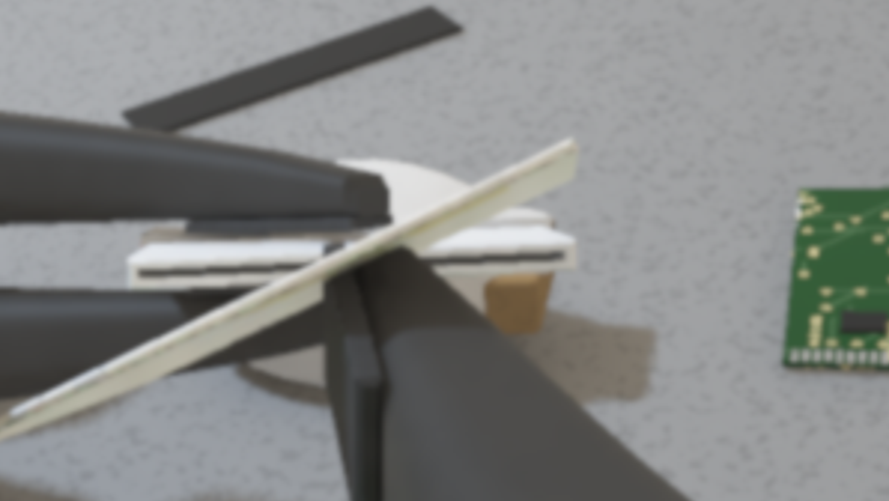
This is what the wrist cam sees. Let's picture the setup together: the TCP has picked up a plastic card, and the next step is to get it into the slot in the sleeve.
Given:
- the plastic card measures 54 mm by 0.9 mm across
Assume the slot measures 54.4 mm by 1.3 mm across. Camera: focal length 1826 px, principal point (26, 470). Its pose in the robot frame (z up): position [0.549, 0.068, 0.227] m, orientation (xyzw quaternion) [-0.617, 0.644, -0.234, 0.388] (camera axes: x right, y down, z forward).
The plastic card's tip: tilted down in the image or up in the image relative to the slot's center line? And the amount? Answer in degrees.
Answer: 2 degrees down
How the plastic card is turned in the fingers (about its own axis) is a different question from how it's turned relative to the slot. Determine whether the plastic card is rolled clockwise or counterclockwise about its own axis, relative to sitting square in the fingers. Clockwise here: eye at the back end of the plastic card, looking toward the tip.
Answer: counterclockwise
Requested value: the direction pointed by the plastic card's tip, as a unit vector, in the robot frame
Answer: [0.85, -0.12, -0.52]
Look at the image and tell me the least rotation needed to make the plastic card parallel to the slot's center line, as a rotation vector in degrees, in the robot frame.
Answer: [3, -3, 6]
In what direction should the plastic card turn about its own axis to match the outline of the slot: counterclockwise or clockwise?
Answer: clockwise
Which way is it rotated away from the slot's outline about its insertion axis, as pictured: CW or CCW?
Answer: CCW
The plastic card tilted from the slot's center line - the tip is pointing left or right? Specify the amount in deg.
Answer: 8 degrees right
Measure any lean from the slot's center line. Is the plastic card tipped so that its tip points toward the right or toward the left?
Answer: Its tip points toward the right.
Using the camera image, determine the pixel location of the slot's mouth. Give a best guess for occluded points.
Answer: (347, 265)
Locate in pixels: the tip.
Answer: (351, 280)
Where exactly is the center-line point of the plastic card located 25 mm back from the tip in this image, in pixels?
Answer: (324, 288)
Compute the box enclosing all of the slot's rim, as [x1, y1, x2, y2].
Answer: [145, 250, 557, 279]
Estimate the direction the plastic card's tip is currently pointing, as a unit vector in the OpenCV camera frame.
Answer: [0.28, -0.13, 0.95]
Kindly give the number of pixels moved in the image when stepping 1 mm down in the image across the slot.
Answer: 7.8
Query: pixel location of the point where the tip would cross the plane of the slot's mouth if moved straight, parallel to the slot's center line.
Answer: (347, 266)
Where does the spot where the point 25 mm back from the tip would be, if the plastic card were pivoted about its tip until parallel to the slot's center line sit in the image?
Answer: (356, 298)
